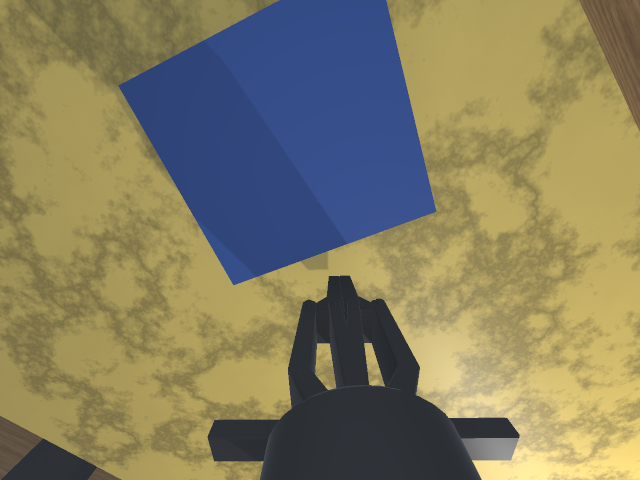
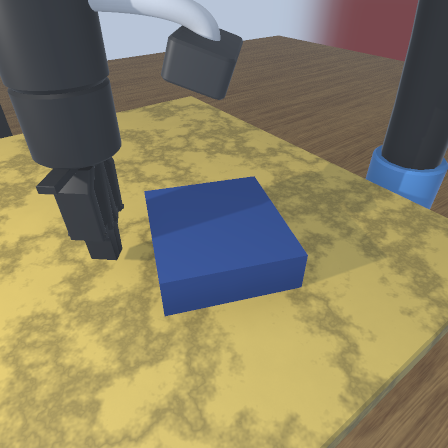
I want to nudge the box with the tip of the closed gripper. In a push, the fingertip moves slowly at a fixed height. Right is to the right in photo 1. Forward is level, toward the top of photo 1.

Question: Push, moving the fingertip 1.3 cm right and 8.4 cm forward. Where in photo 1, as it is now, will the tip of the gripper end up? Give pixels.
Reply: (362, 172)

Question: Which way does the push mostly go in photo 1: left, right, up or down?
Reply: up

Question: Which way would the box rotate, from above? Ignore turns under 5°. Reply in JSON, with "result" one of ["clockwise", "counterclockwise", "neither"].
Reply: {"result": "counterclockwise"}
